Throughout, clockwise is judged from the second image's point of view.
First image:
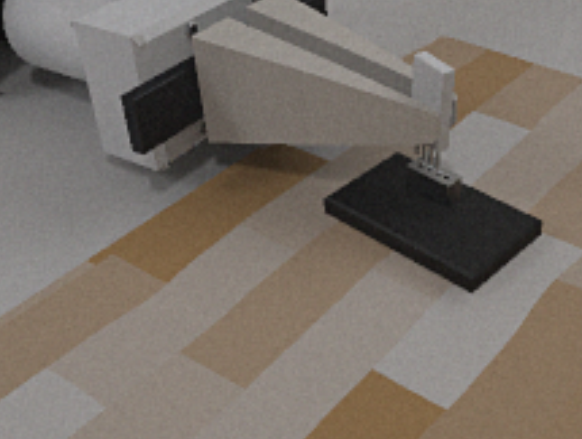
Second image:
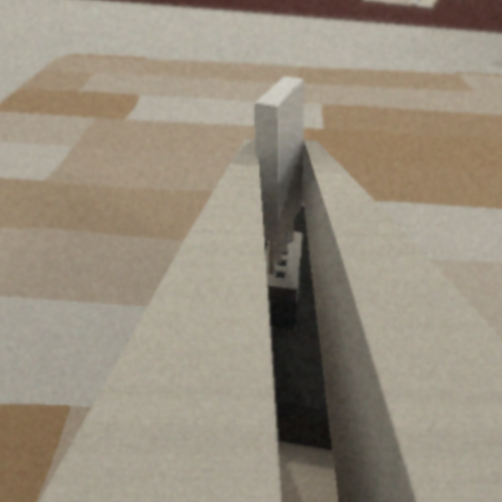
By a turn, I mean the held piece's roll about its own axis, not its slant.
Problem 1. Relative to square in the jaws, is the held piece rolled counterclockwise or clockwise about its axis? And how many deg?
Clockwise, 25°
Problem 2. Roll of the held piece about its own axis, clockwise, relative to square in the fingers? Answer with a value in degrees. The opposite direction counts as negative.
25
